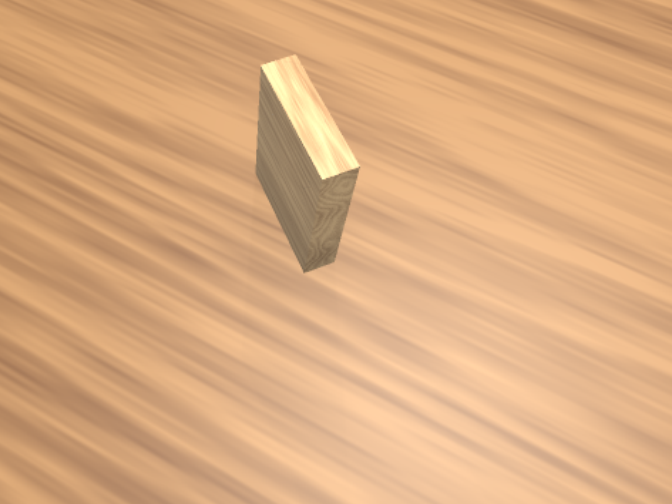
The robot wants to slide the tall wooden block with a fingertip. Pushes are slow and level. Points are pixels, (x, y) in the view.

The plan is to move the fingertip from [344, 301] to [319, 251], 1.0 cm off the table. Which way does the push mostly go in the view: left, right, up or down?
up

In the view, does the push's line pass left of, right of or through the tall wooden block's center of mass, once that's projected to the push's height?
Through it

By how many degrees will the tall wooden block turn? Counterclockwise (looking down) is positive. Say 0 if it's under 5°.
0
